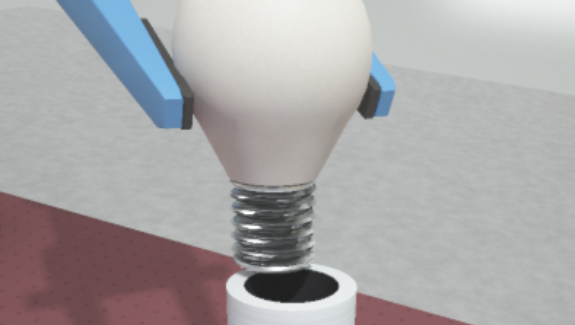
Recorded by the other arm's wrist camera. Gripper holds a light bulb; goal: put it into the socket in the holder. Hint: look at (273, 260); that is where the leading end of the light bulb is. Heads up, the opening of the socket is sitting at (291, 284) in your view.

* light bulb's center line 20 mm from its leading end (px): (273, 158)
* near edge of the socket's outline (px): (292, 303)
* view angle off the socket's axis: 68 deg
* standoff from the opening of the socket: 1.8 mm
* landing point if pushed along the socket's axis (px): (273, 268)
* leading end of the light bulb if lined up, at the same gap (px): (291, 275)
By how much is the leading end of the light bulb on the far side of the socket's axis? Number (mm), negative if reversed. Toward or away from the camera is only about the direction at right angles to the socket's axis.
+8.4
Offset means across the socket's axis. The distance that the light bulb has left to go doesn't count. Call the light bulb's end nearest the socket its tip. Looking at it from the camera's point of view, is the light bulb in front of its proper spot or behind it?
behind
